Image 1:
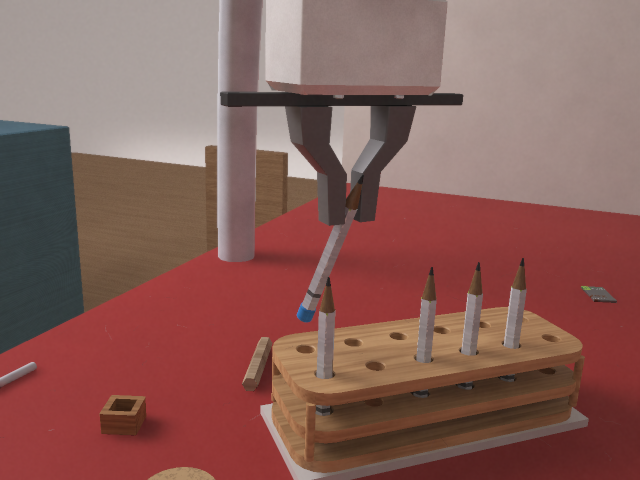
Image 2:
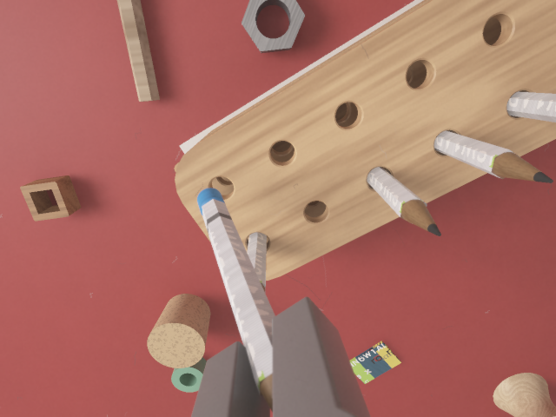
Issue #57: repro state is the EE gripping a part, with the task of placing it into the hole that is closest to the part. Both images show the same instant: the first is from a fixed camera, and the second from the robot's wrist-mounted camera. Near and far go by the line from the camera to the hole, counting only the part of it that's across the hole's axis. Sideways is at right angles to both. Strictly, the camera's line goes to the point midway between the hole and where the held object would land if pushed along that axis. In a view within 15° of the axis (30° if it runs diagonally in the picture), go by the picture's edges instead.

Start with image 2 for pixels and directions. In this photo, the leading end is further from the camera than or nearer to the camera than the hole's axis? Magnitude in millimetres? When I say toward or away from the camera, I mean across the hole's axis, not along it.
Nearer, 1.0 mm
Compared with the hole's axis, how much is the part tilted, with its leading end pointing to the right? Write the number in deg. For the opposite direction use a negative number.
-22
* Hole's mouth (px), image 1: [305, 348]
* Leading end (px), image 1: [303, 318]
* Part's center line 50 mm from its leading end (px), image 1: [333, 247]
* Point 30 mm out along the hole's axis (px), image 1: [307, 300]
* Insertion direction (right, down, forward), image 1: [-0.03, 0.96, 0.28]
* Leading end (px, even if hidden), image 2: [209, 197]
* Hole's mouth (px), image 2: [221, 188]
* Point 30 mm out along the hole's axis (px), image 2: [209, 215]
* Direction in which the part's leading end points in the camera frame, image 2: [-0.33, -0.49, 0.81]
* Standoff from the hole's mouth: 18.0 mm
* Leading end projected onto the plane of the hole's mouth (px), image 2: [216, 183]
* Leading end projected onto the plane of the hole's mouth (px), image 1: [302, 346]
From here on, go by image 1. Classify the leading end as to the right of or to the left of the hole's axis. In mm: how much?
Left, 1.7 mm
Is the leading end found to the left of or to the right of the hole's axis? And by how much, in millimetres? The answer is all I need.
Left, 1.7 mm
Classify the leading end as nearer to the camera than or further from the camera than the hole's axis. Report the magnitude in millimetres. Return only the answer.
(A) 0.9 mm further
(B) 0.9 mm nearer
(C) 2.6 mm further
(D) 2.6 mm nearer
C
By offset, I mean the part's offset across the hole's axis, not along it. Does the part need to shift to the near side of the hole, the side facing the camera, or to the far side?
near
